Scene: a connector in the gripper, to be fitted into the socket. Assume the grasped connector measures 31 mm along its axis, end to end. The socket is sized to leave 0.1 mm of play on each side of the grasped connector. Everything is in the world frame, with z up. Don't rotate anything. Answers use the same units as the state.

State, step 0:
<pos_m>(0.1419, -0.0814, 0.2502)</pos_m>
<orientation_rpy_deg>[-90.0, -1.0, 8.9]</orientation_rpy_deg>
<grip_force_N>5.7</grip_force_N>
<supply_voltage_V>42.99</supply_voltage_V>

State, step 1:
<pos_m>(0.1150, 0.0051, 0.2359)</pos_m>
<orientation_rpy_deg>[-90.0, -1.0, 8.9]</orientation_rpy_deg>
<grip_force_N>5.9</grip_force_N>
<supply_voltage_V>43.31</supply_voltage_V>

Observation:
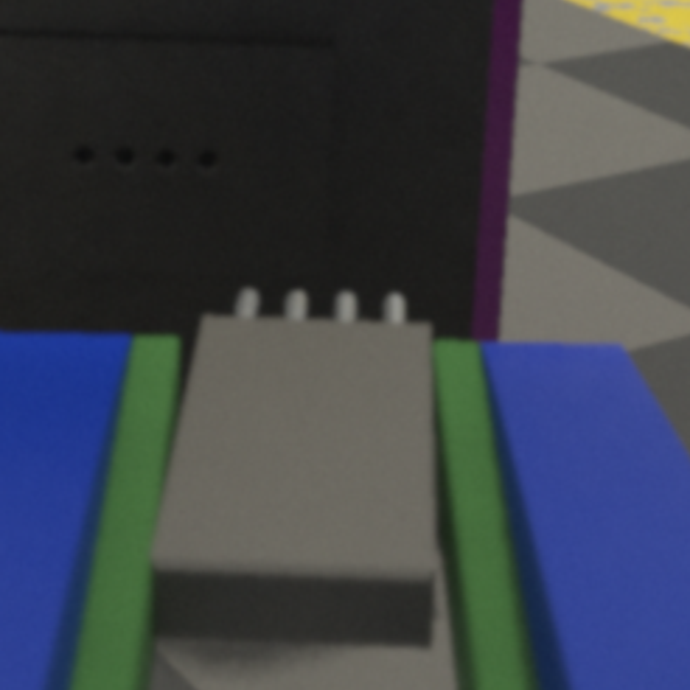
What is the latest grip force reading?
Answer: 5.9 N
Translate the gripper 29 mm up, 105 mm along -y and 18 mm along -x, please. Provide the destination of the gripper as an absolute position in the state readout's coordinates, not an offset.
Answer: (0.0970, -0.0999, 0.2649)
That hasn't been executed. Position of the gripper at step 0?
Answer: (0.1419, -0.0814, 0.2502)
